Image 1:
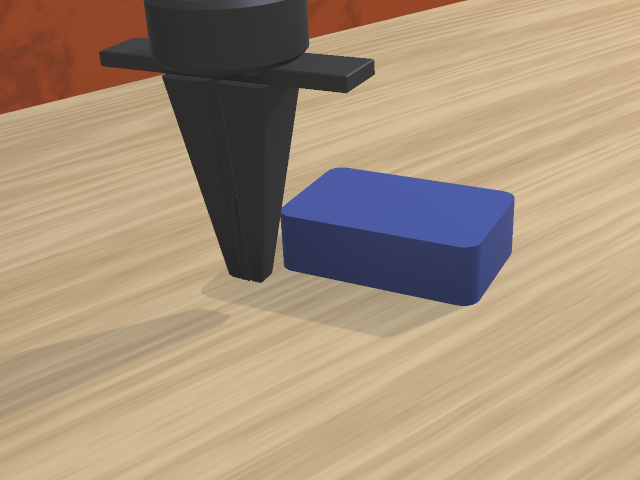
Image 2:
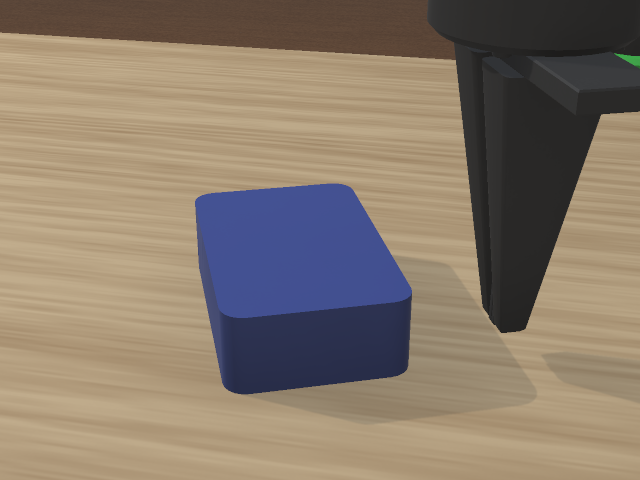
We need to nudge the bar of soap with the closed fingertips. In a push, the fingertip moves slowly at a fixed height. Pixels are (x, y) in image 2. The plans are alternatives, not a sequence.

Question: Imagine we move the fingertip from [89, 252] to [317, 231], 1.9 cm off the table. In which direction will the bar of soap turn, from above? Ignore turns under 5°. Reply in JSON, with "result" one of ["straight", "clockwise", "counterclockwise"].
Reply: {"result": "clockwise"}

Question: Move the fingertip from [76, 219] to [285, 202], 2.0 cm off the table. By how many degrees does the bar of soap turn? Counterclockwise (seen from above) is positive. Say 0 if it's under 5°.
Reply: -31

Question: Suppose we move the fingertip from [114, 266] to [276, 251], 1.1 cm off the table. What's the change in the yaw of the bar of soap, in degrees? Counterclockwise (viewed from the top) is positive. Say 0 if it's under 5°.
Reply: -24

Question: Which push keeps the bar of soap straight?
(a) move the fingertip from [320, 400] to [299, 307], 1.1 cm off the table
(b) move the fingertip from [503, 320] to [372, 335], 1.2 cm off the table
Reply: (a)

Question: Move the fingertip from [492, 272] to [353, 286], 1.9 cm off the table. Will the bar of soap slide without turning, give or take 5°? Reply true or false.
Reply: false
